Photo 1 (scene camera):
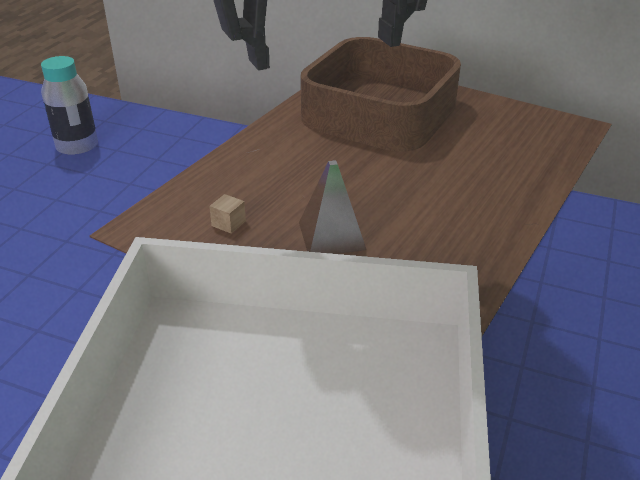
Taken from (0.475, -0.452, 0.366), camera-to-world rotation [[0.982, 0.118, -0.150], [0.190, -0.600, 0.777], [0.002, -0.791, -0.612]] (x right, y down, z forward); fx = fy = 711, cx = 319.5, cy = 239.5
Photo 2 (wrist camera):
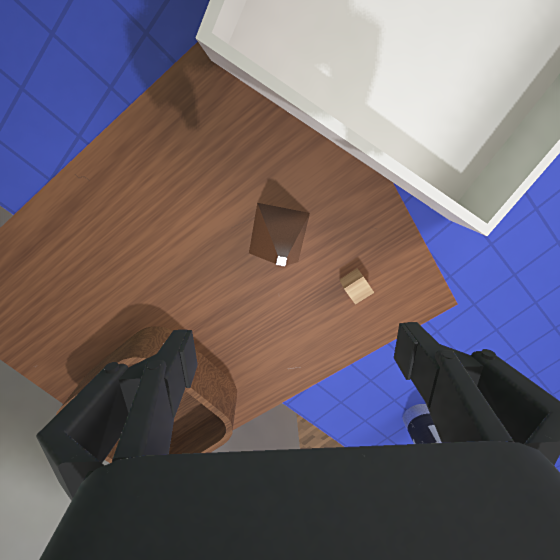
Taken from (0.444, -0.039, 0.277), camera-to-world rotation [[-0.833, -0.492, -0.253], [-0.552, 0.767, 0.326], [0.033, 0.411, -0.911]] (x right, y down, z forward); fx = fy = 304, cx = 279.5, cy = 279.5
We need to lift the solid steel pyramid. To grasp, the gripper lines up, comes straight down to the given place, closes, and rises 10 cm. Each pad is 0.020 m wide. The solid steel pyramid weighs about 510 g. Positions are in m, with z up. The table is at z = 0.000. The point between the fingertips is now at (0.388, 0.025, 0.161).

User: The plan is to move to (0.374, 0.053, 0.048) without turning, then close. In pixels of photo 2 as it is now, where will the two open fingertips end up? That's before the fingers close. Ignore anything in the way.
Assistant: (224, 294) and (334, 291)

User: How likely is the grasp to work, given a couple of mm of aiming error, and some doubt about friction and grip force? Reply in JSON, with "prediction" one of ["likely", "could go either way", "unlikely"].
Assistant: {"prediction": "unlikely"}
